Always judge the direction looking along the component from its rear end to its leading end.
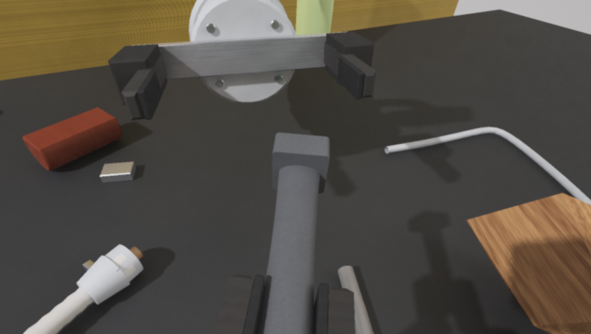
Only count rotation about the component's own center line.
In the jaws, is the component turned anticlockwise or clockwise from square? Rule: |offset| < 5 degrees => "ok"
ok
